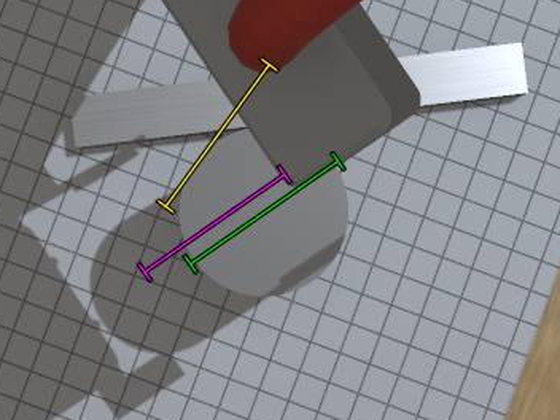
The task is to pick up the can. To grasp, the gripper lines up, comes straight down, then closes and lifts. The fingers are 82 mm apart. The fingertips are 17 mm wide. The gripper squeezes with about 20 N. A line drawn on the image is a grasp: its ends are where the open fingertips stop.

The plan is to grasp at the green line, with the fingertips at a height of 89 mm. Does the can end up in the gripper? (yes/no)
yes
